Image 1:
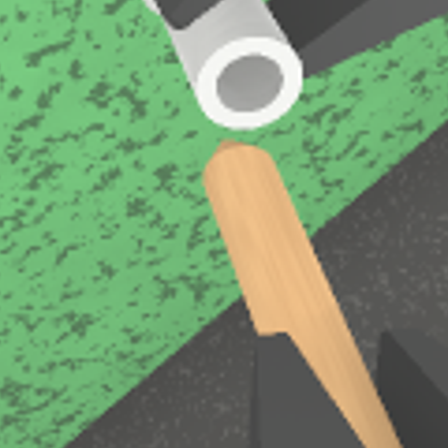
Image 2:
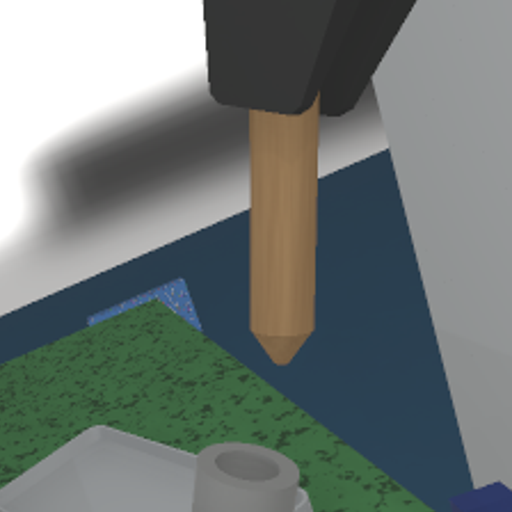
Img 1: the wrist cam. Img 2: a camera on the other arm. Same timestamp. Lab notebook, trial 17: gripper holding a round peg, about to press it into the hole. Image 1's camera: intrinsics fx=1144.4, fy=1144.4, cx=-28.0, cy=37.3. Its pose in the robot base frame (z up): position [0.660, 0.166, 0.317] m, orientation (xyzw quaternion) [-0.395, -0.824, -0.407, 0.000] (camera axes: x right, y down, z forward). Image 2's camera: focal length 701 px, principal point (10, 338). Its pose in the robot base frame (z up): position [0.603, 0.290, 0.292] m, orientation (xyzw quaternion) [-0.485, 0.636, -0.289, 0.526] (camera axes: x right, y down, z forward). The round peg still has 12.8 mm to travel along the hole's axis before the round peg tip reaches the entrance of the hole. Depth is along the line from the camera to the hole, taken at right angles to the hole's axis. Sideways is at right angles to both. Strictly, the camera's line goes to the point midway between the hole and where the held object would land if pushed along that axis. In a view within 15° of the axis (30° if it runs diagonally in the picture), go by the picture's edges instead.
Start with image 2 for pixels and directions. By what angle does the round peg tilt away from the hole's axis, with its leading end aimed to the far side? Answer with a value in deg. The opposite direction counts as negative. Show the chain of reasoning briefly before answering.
If it were straight, the round peg would be seen about 71° from end-on
It's seen about 72° from end-on
Its rear end leans 72 - 71 = 1° to the far side, so its leading end points to the near side
Final answer: -1

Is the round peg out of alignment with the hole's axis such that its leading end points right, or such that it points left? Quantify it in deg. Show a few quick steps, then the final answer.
Leading end at (281, 362)
30 mm back along its center line: (283, 121)
If it were straight, that would be at (313, 120)
The difference has a component of 29.6 px left
At about 9.15 px/mm, that's 29.6 / 9.15 = 3.2 mm
Its rear end leans asin(3.2 / 30) = 6° that way, so its leading end points right
Final answer: 6 deg right

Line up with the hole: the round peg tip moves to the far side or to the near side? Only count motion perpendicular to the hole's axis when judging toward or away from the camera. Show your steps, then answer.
Image 2: leading end at (281, 362), hole at (247, 465)
Image 1: leading end at (227, 145), hole at (249, 84)
Let g be the gap along the axis, d the offset away from image 2's camera, and s the offset to the right in image 2
s ≈ 2.5 mm
In image 2 it looks 13.8 mm out along the axis: 0.89 g + 0.46 d - 0.01 s = 13.8
In image 1 it looks -5.2 mm across the axis (right is positive): -1.0 d + 0.06 s = -5.2
Solving: g = 12.8 mm, d = 5.4 mm
Final answer: near side
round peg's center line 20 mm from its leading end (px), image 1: (281, 281)
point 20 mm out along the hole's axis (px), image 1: (300, 181)
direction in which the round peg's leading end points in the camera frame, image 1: [-0.08, -0.56, 0.82]
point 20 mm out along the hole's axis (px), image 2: (265, 318)
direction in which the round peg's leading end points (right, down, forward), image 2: [0.09, 0.96, 0.26]
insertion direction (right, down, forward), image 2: [0.00, 0.95, 0.32]
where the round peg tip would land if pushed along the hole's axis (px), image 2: (269, 450)
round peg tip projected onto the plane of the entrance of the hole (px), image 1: (200, 86)
